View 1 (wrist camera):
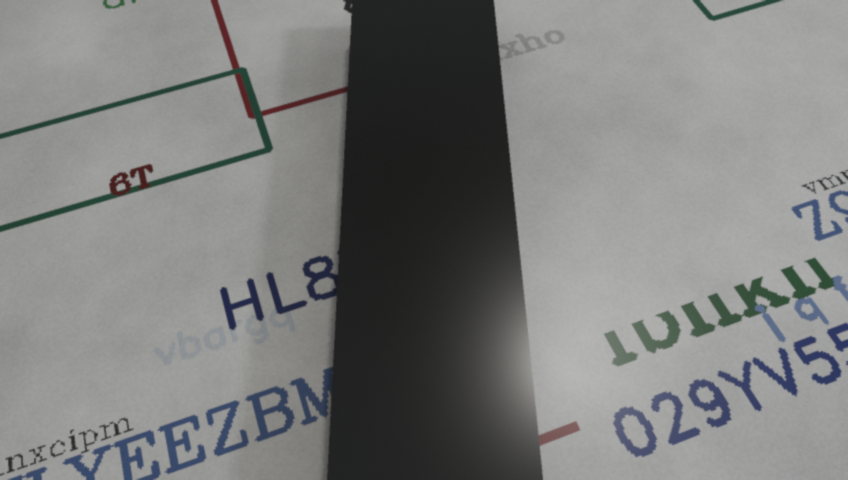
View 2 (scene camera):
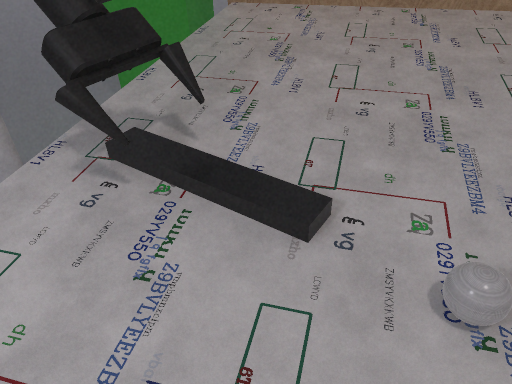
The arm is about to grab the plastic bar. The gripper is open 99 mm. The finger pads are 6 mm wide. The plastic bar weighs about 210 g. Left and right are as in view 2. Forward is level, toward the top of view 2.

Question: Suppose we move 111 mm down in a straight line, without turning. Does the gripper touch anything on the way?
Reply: Yes
